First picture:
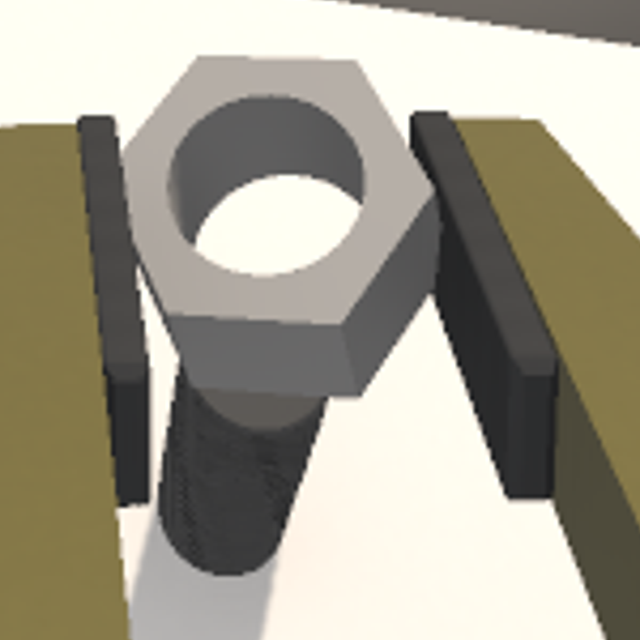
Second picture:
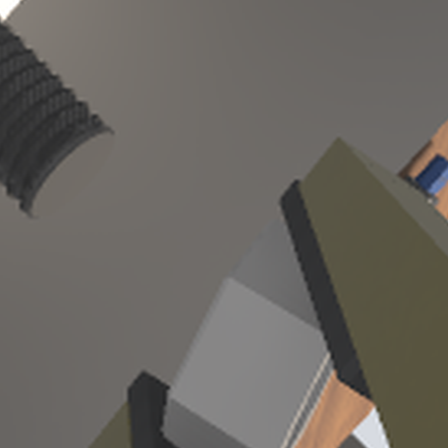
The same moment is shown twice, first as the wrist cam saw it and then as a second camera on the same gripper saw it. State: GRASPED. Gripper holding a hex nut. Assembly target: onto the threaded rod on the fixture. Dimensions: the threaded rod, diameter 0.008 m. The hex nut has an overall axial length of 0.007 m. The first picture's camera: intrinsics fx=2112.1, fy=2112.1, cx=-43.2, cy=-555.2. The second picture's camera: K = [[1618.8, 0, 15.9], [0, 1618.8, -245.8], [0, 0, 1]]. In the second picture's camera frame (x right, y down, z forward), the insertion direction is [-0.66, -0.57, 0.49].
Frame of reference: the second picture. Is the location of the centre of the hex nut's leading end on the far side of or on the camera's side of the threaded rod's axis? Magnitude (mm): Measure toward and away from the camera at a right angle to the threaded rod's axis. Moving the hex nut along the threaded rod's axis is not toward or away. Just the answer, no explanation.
0.2 mm to the camera's side
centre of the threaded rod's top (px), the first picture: (258, 355)
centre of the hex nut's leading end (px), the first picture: (286, 261)
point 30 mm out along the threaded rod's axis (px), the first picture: (323, 91)
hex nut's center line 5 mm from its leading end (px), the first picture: (270, 203)
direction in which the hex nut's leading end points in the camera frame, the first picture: [0.24, 0.76, 0.61]
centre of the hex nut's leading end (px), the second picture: (215, 327)
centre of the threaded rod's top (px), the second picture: (73, 175)
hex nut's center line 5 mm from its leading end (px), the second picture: (290, 372)
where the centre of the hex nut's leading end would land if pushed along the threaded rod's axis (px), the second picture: (70, 177)
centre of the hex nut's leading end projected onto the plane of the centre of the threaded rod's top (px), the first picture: (261, 359)
